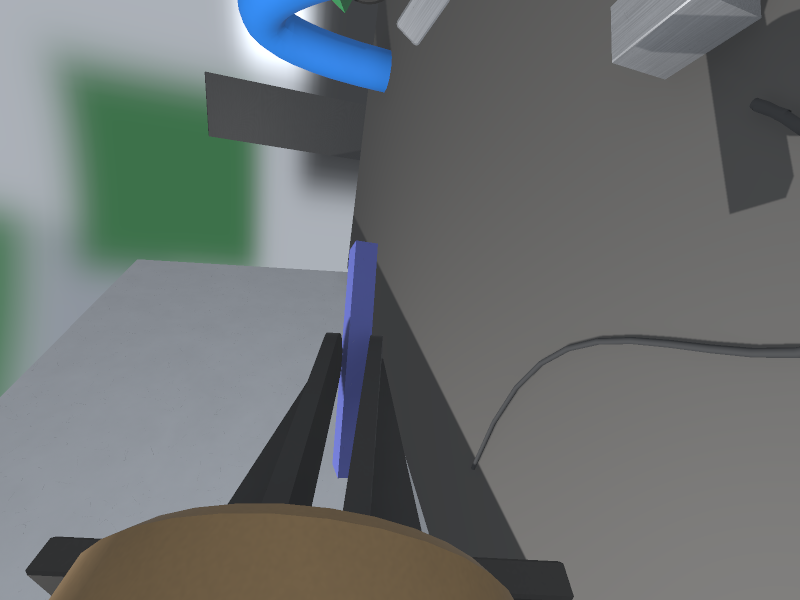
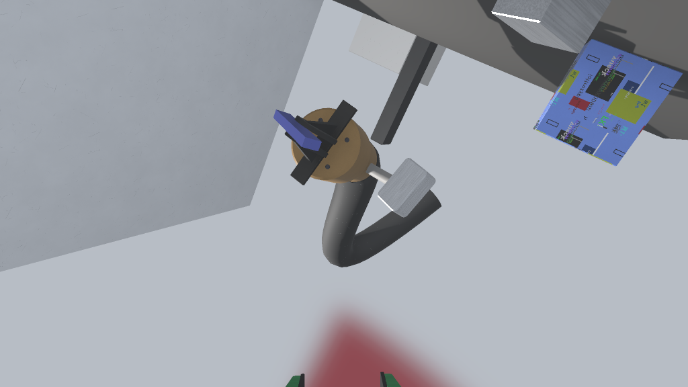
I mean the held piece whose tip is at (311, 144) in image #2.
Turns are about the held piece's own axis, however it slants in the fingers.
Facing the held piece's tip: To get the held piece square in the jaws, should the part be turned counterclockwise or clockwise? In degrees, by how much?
clockwise, 16 degrees
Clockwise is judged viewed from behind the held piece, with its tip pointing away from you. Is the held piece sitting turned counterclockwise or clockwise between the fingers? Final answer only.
clockwise
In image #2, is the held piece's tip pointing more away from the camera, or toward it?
toward
